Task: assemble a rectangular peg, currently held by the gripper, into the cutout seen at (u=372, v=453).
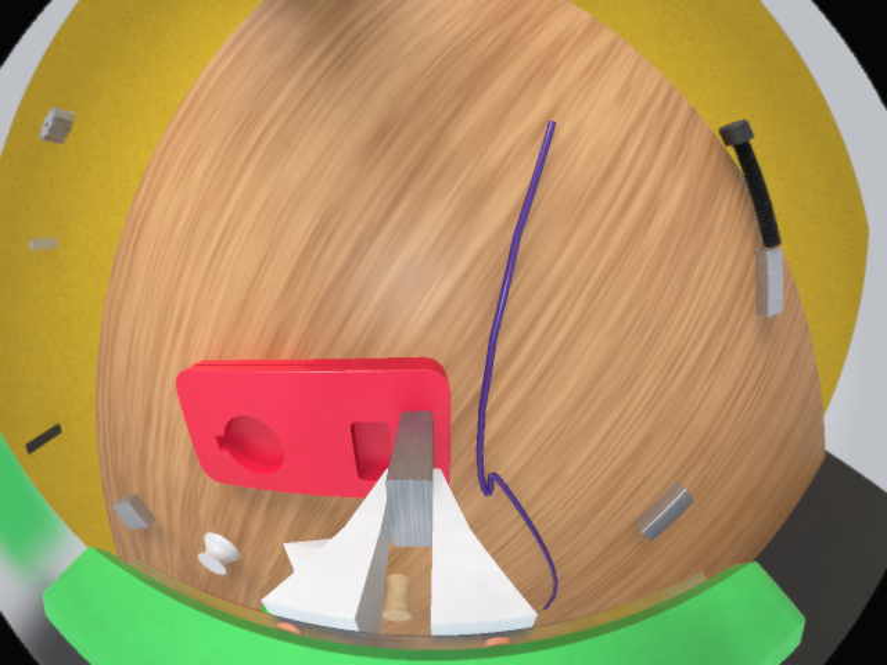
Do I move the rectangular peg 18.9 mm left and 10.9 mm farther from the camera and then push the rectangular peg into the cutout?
No. Swing the rectangular peg's tail end 3.1 degrees right, pivoting on its tip. Then make that move, and guide it straight in.
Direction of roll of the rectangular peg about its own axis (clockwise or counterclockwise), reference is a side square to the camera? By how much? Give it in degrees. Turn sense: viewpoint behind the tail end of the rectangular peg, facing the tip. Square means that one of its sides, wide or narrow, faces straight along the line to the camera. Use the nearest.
Counterclockwise, 6.8 degrees
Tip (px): (418, 441)
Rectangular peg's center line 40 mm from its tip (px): (412, 503)
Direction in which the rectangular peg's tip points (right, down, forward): [0.01, -0.20, 0.98]
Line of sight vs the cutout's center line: 35.4 degrees
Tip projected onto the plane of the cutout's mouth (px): (418, 437)
